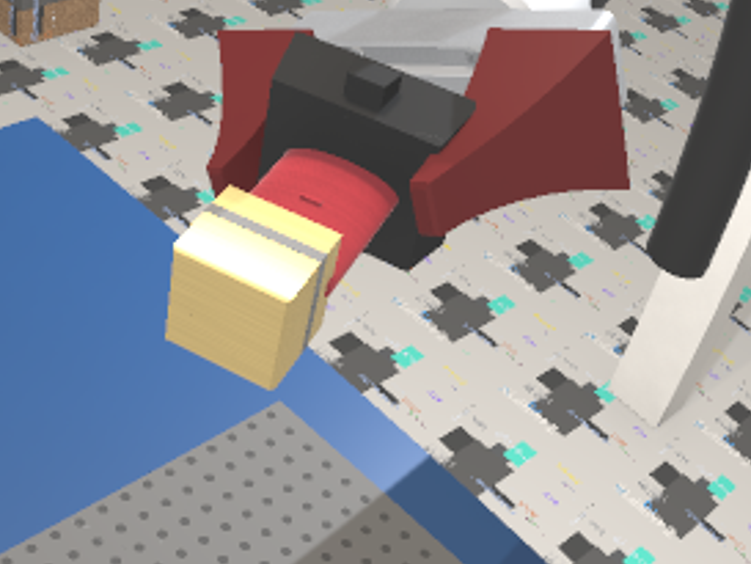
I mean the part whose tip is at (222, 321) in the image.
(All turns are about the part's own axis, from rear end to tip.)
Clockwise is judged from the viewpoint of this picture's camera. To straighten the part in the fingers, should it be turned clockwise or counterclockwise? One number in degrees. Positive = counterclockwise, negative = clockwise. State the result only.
24
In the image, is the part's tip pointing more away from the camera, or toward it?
Toward
